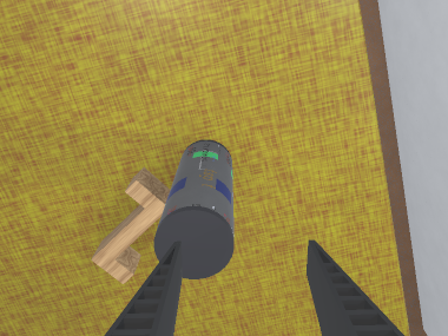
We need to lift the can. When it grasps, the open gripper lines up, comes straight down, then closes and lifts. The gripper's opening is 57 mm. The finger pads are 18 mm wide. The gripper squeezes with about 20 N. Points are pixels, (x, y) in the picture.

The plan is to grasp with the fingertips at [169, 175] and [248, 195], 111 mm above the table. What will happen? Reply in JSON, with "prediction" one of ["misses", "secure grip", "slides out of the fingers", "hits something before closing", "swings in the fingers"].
{"prediction": "slides out of the fingers"}
